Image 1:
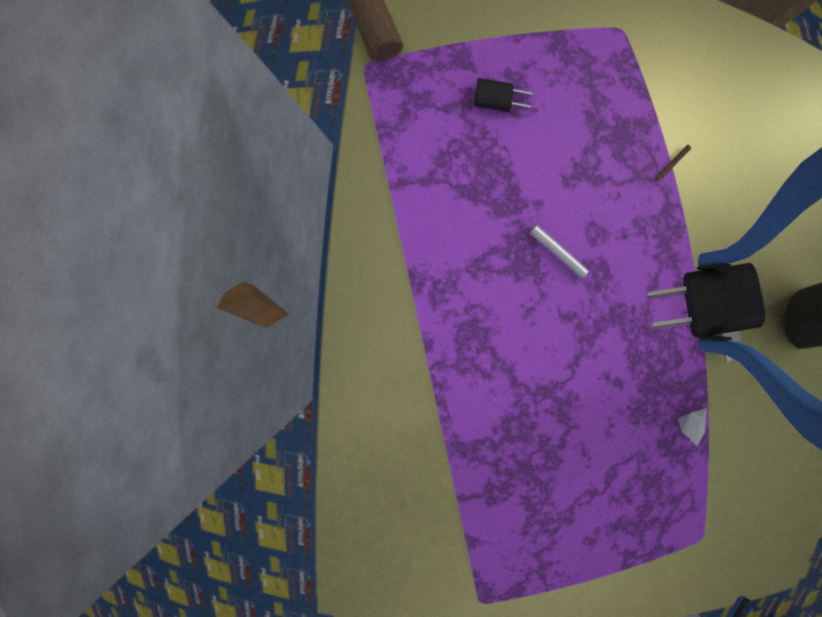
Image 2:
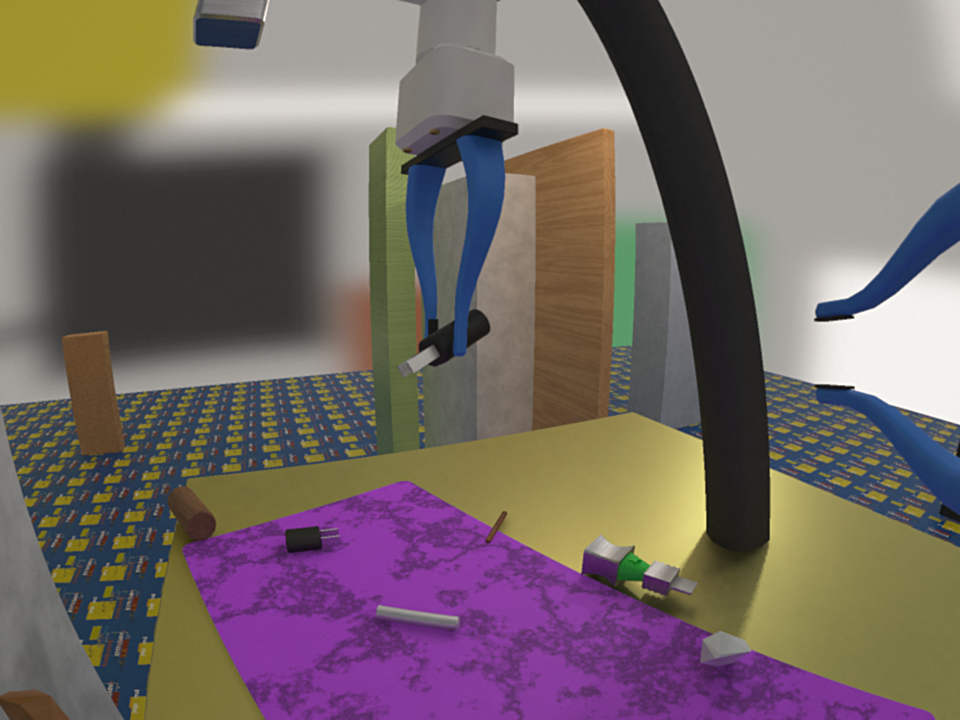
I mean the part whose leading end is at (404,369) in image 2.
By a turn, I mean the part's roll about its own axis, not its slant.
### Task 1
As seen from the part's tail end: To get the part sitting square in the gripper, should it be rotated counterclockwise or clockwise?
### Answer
Counterclockwise
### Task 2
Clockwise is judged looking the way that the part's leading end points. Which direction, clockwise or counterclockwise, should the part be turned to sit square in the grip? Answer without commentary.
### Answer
Counterclockwise
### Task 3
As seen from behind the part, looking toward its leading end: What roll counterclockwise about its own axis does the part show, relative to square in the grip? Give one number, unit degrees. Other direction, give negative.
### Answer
-15
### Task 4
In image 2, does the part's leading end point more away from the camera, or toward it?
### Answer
Toward
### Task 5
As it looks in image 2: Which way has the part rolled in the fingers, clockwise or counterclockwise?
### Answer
Counterclockwise
